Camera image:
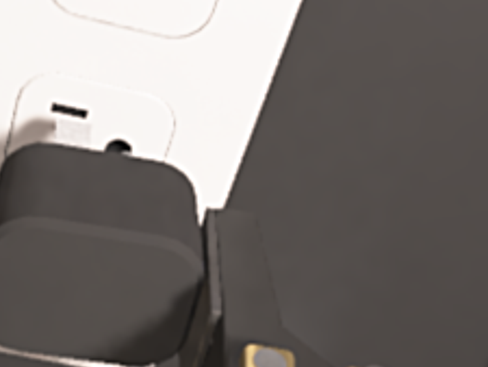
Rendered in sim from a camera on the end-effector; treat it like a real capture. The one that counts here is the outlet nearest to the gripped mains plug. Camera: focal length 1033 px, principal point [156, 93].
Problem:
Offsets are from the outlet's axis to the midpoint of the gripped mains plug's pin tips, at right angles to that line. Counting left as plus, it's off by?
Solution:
-1.6 mm

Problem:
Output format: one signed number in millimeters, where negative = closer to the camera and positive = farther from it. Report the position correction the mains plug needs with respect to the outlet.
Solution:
2.4

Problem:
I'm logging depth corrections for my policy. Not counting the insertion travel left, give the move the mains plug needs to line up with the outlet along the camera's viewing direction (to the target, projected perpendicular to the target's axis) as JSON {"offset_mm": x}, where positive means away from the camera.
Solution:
{"offset_mm": 2.4}

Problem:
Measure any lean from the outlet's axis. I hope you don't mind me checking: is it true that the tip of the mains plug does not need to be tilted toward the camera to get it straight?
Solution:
No

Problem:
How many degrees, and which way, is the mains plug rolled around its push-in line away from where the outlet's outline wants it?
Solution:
3° counterclockwise.

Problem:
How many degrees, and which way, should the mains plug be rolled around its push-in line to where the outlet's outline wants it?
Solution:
3° clockwise.

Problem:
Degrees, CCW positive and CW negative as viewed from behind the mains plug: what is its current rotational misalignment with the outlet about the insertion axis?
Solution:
3°
